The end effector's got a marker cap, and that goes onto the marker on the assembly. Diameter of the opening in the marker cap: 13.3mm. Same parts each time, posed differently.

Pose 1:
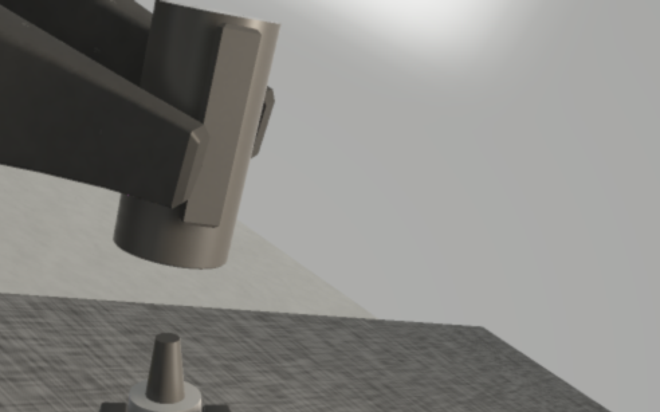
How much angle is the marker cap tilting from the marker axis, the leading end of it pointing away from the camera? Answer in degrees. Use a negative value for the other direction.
-5
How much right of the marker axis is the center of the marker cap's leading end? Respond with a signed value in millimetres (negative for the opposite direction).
-0.3

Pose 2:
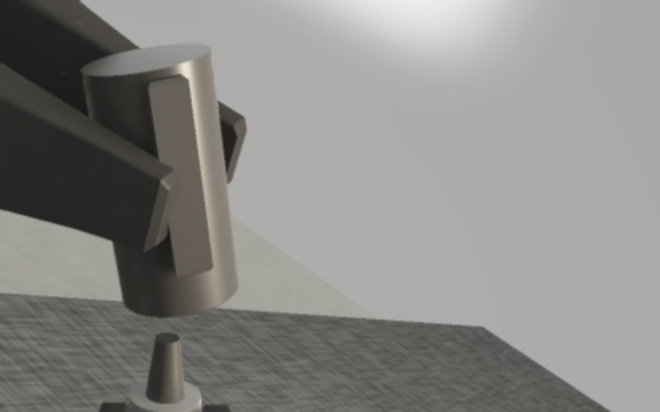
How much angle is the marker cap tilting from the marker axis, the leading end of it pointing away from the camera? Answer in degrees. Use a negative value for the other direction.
1
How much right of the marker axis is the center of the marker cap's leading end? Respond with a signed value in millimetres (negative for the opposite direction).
1.6

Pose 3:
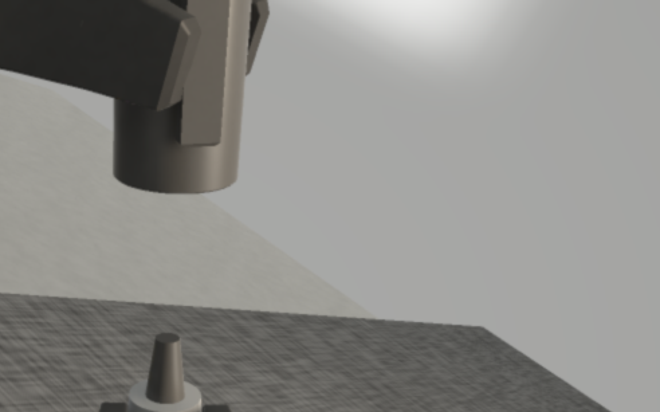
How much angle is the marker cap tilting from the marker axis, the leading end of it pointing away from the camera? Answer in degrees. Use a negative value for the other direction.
0
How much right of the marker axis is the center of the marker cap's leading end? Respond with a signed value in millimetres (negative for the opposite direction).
0.0

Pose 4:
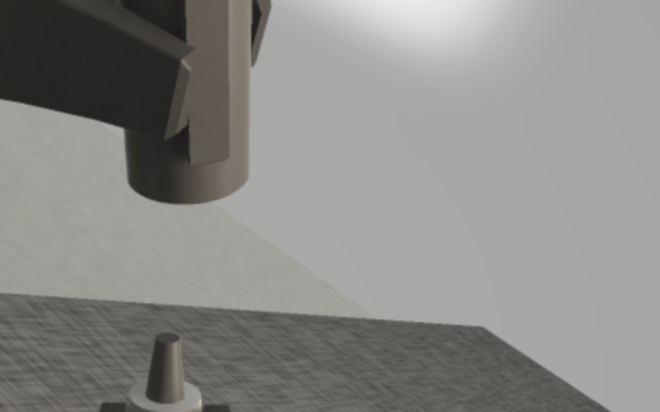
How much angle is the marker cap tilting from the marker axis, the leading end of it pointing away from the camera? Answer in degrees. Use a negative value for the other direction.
11
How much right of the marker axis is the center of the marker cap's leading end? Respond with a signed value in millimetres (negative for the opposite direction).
1.8

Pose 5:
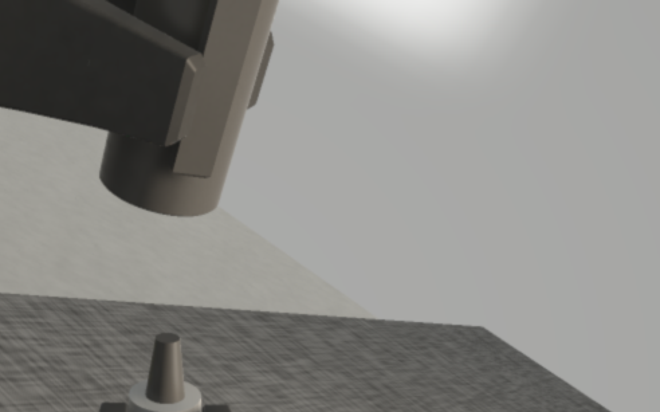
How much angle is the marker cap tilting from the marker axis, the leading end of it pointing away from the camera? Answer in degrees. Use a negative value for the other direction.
6
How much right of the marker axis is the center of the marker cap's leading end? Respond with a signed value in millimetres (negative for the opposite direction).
-2.1

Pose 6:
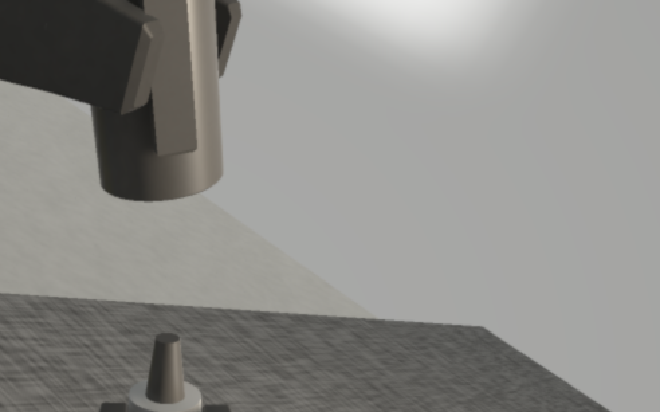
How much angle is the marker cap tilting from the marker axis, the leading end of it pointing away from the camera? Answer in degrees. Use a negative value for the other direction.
5
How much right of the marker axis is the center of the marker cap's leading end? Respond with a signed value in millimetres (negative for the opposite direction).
-1.8
